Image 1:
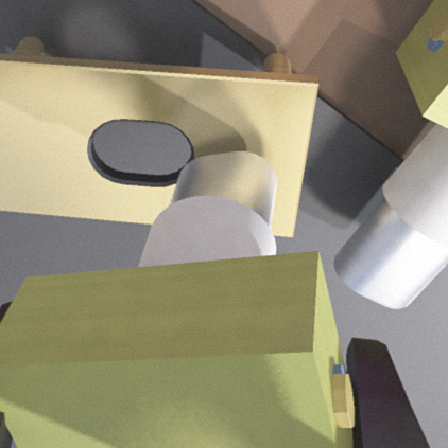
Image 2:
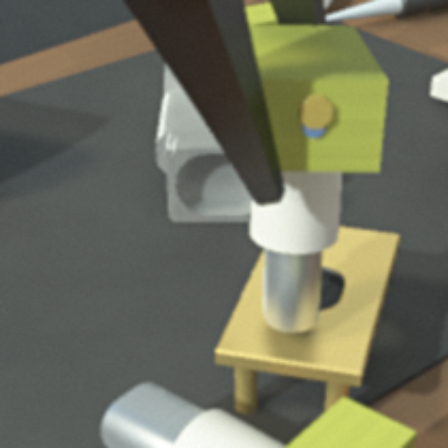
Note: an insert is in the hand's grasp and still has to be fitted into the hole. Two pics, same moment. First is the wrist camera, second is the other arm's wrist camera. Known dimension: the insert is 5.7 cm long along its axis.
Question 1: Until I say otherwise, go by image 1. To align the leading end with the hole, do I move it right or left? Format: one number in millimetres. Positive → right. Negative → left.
-16.0

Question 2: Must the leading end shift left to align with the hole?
Yes

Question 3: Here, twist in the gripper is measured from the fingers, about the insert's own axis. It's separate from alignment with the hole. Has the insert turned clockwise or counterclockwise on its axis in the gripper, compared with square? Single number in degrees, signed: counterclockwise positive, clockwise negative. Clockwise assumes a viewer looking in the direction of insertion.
19

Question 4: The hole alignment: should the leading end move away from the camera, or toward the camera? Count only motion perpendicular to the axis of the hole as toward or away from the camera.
Toward

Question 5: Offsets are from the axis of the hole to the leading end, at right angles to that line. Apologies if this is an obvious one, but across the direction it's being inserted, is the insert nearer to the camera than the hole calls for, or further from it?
further

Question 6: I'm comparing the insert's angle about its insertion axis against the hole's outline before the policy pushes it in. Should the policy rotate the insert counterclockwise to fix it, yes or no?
No.

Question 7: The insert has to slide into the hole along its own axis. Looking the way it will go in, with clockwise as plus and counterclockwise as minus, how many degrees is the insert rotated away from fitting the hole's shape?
-19°

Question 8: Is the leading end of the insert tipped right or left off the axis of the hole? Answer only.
Right

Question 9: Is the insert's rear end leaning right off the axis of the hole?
No

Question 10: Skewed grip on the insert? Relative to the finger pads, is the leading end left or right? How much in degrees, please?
7° right
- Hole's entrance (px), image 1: (140, 153)
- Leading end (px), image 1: (227, 180)
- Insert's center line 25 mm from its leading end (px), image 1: (205, 268)
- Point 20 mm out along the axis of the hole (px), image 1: (126, 218)
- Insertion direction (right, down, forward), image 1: [0.13, -0.52, 0.85]
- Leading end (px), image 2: (290, 313)
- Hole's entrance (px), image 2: (314, 287)
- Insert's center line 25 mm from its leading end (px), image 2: (295, 207)
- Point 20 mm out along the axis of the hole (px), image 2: (317, 212)
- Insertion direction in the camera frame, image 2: [0.00, 0.77, 0.64]
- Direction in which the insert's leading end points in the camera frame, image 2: [-0.03, 0.83, 0.55]
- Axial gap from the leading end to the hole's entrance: 3.0 mm
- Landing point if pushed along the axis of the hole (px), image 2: (289, 324)
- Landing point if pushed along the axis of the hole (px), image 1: (227, 171)
